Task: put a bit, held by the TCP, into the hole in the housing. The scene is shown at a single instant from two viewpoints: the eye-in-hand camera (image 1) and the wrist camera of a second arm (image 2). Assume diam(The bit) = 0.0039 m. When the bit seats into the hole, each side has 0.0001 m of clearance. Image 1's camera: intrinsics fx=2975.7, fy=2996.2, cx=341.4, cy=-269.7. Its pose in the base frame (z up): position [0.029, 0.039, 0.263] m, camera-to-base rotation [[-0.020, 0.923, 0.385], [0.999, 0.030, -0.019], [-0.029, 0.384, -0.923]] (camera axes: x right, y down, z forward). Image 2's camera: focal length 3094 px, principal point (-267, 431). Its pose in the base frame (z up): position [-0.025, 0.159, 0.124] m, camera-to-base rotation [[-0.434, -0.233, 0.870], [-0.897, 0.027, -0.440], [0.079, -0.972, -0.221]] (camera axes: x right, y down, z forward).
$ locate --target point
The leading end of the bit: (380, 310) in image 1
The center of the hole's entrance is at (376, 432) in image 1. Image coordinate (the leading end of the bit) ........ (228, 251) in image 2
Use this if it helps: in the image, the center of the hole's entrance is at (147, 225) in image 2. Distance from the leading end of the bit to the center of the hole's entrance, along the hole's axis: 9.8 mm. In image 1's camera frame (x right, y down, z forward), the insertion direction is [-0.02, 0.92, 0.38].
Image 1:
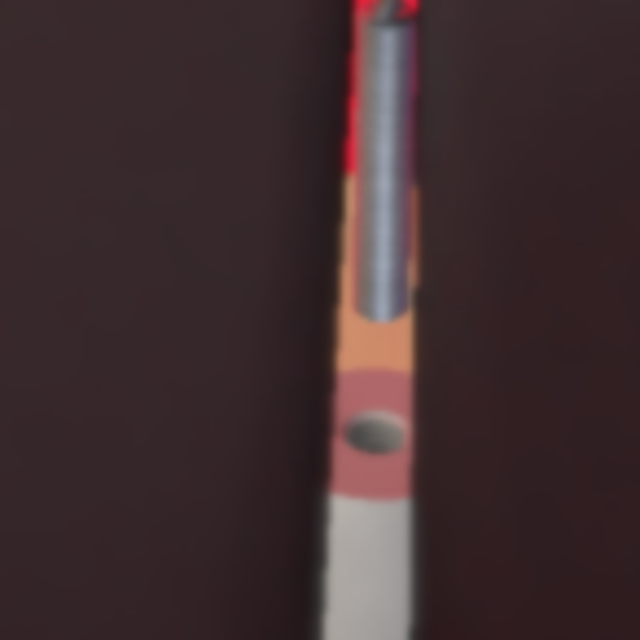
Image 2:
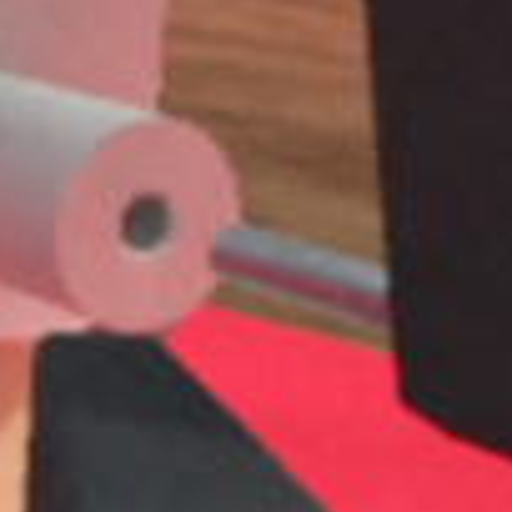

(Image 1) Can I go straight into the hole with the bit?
Yes. It's lined up and straight, so guide it straight in.
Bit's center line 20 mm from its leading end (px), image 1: (387, 46)
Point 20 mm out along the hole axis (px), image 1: (384, 178)
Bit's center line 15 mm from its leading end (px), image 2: (368, 295)
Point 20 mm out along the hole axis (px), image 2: (321, 280)
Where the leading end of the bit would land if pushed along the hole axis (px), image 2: (147, 225)
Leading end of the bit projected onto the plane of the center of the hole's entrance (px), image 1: (377, 432)
